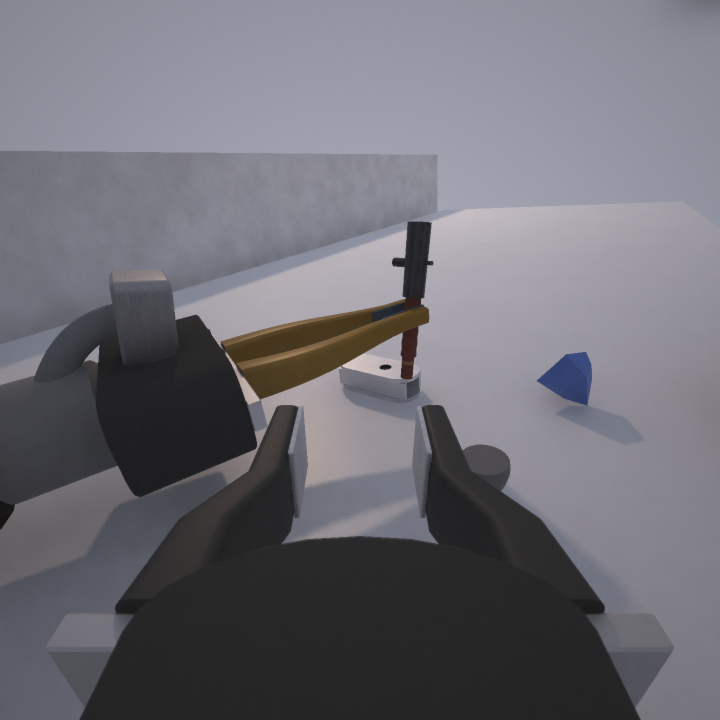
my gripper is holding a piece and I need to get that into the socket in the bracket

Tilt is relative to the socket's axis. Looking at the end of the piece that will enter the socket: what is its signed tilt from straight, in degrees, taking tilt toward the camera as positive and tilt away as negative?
9°

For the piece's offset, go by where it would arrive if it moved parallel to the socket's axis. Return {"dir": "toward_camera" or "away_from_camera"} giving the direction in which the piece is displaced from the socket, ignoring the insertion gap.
{"dir": "toward_camera"}

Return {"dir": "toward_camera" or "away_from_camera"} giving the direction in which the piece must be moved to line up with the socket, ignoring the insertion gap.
{"dir": "away_from_camera"}

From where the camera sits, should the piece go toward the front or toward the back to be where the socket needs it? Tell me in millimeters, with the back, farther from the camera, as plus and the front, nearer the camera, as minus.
+21.1 mm

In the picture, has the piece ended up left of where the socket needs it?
No

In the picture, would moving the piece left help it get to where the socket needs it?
Yes

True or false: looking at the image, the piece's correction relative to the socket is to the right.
False

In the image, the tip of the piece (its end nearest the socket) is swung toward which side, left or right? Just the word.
left

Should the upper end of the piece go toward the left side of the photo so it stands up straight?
Yes

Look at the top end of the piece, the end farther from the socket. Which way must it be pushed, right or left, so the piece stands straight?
Left
